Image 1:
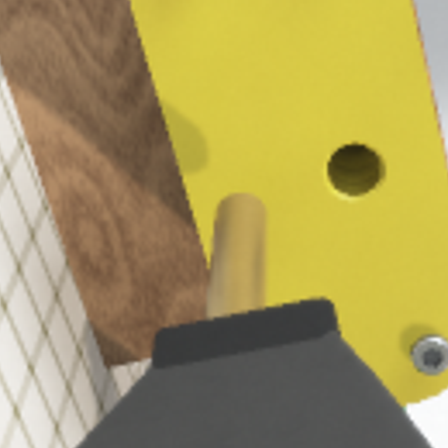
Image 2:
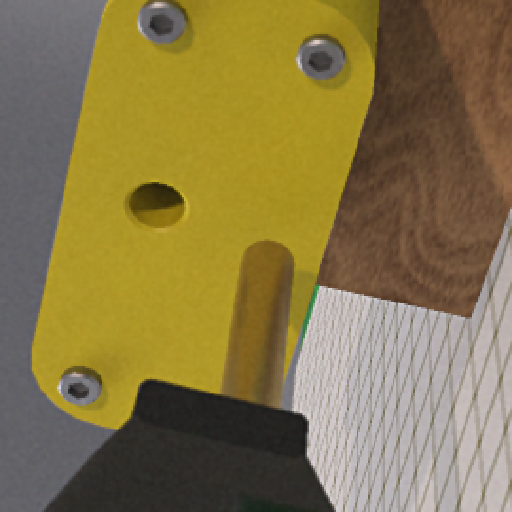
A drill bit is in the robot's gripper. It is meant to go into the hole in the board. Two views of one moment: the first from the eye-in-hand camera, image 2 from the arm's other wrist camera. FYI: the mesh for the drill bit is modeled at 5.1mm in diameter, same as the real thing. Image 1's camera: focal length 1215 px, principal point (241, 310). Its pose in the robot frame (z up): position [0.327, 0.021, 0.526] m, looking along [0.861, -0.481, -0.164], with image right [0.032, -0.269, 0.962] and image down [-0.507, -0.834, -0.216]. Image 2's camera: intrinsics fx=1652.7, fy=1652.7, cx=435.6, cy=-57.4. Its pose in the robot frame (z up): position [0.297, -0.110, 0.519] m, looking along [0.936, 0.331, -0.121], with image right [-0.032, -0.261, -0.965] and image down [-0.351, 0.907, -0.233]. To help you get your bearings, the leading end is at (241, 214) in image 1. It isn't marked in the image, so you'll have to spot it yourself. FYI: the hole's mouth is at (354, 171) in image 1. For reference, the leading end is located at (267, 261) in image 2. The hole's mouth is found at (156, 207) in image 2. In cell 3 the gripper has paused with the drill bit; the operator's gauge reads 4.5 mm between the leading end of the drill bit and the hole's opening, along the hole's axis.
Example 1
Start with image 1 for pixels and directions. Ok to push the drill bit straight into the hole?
Not yet. Tilt the drill bit's tail end 2.9° left and 7.6° towards the camera, pivoting on its leading end. Move the drill bit 10.6 mm right and 3.8 mm towards the camera. Then guide it straight in.
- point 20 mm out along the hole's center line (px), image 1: (358, 239)
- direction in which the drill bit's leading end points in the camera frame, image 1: [0.03, -0.51, 0.86]
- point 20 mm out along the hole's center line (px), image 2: (120, 351)
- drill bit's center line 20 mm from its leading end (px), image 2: (251, 388)
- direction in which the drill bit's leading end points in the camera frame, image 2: [-0.03, -0.34, 0.94]
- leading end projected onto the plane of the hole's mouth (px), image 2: (272, 231)
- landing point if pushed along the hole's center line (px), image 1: (244, 199)
